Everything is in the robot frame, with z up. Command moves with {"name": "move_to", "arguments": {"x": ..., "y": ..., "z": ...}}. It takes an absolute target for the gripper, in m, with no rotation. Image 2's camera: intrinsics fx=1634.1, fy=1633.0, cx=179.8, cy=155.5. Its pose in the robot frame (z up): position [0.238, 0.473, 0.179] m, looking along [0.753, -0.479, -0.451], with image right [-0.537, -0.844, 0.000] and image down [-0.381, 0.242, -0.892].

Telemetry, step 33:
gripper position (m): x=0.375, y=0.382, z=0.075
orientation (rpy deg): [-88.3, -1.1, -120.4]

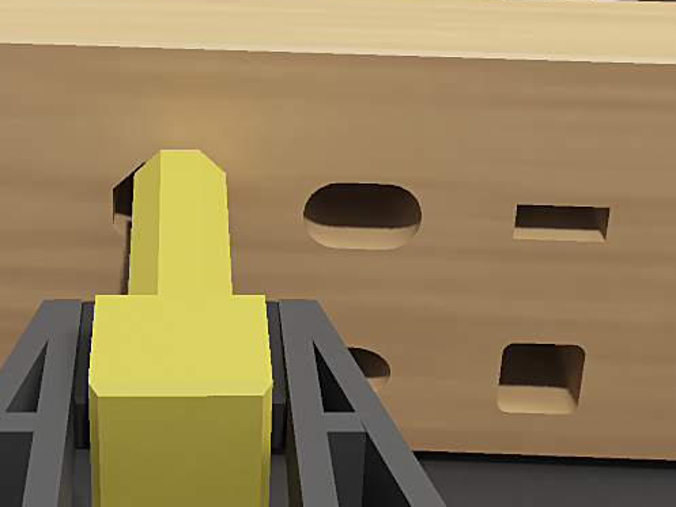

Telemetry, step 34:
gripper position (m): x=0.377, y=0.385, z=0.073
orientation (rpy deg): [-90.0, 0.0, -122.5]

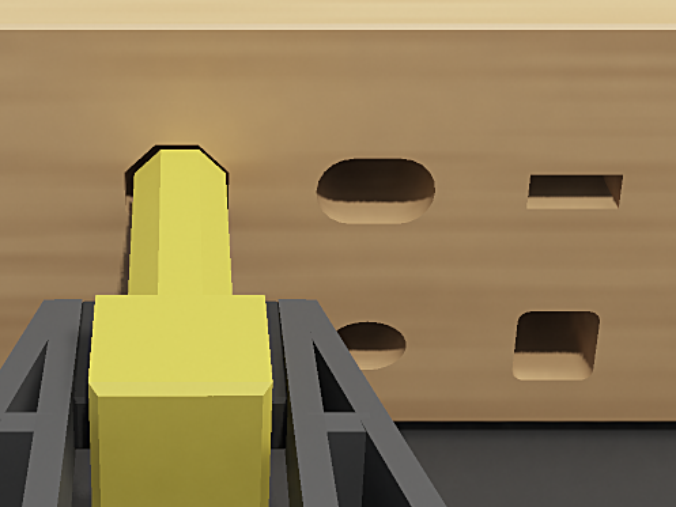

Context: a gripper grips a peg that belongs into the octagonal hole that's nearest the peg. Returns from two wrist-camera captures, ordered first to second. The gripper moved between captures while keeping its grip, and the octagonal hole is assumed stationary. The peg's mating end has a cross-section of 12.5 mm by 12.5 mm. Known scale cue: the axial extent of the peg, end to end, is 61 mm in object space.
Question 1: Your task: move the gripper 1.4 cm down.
{"name": "move_to", "arguments": {"x": 0.377, "y": 0.385, "z": 0.059}}
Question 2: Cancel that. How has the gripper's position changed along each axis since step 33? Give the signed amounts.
x=0.002, y=0.003, z=-0.002
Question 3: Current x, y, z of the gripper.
x=0.377, y=0.385, z=0.073
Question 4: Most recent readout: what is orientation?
[-90.0, 0.0, -122.5]
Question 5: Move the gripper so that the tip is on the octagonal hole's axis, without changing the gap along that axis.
{"name": "move_to", "arguments": {"x": 0.377, "y": 0.385, "z": 0.072}}
